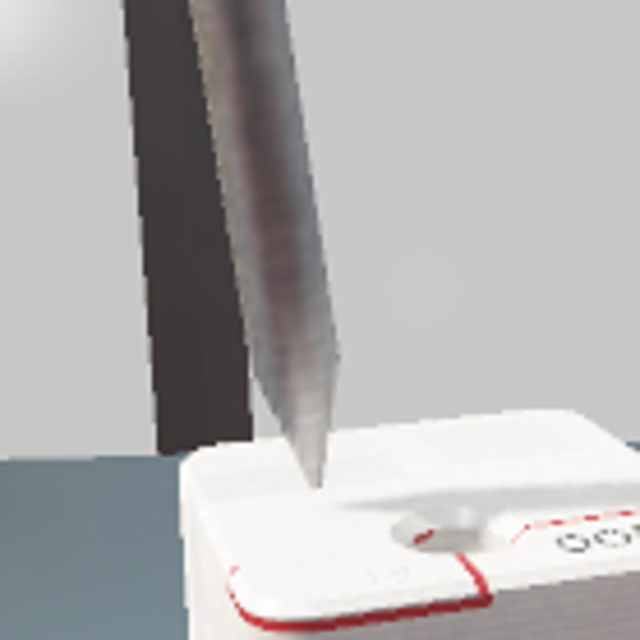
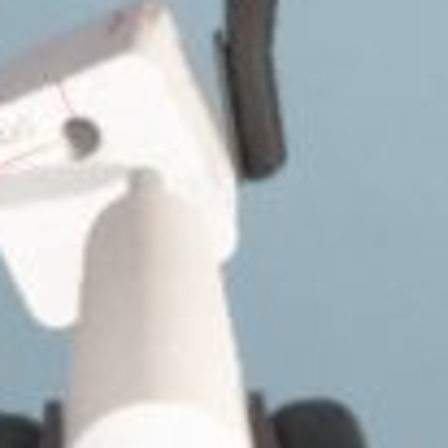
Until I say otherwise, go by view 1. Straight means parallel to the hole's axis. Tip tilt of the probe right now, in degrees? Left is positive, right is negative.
-6°
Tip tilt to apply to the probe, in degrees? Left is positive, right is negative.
+6°
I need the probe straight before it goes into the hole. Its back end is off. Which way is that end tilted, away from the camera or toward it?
Toward the camera.
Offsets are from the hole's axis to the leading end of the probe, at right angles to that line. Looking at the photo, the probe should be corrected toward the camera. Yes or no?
Yes
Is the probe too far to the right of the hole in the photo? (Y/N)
N
